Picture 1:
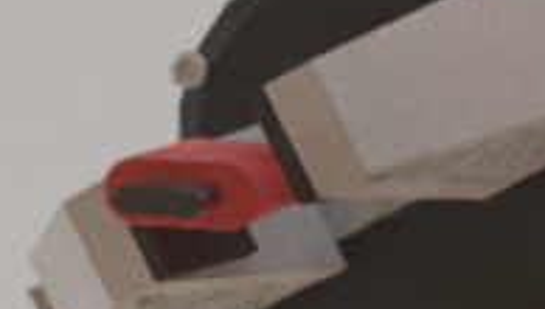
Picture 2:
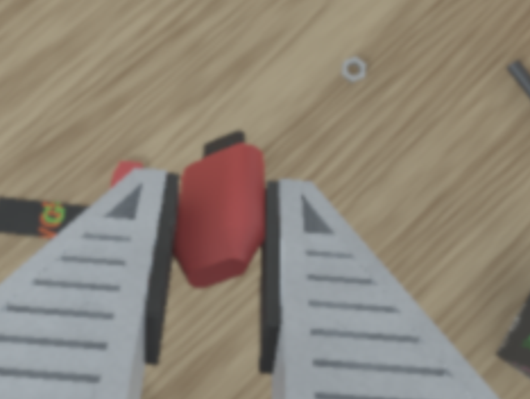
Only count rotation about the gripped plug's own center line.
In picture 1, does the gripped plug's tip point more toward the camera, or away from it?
toward
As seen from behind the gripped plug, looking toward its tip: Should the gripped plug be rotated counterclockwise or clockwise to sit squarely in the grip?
clockwise
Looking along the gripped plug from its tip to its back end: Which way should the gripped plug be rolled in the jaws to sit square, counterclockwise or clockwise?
counterclockwise
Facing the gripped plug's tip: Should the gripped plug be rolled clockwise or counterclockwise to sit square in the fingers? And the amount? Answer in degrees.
counterclockwise, 31 degrees
